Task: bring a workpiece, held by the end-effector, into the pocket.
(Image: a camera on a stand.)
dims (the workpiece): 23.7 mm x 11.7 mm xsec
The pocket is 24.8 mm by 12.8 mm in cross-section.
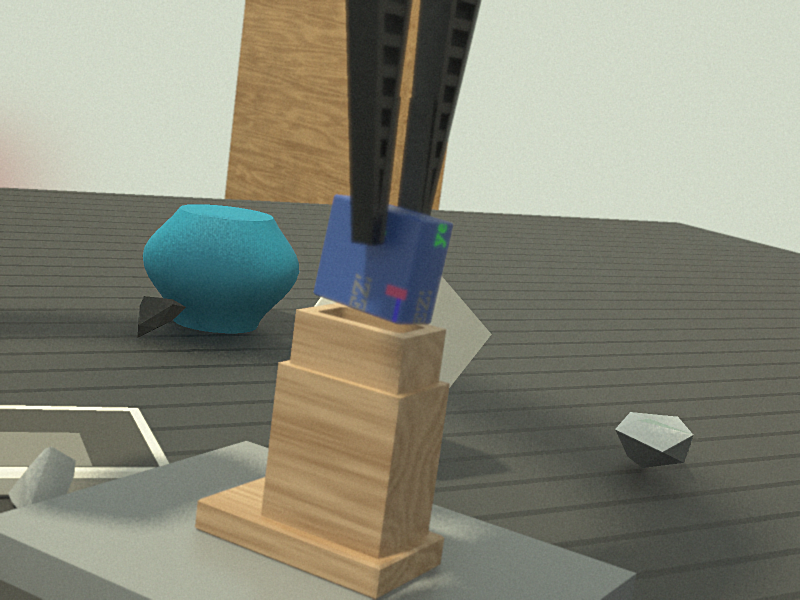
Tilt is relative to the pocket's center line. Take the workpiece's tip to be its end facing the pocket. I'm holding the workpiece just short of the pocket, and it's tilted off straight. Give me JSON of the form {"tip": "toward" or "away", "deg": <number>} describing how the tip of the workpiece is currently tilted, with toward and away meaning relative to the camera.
{"tip": "toward", "deg": 2}
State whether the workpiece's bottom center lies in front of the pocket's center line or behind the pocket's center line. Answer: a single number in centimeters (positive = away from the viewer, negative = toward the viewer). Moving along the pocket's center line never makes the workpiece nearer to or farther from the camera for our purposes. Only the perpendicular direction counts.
-4.8
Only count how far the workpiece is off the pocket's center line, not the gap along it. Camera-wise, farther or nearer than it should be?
Nearer
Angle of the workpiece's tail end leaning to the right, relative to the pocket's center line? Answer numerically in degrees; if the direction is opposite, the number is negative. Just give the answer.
+5
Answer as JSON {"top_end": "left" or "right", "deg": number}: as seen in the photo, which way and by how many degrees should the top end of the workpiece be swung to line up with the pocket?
{"top_end": "left", "deg": 5}
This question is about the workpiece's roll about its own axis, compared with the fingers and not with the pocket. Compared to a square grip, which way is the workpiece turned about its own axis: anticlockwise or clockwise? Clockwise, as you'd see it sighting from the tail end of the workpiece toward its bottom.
clockwise
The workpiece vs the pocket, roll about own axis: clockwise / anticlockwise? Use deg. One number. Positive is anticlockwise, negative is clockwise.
-6
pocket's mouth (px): (371,319)
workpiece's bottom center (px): (371,309)
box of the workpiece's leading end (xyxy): [310, 293, 432, 325]
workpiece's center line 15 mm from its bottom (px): (386,238)
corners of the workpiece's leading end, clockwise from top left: (310,293), (346,294), (432,324), (398,325)
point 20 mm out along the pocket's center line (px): (381,239)
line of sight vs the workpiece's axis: 80°
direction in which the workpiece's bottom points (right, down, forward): [-0.22, 0.96, 0.15]
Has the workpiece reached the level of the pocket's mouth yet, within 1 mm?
no
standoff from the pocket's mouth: 1.2 cm
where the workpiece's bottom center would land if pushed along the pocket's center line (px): (363,366)
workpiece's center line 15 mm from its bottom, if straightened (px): (380,237)
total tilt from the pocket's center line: 5°
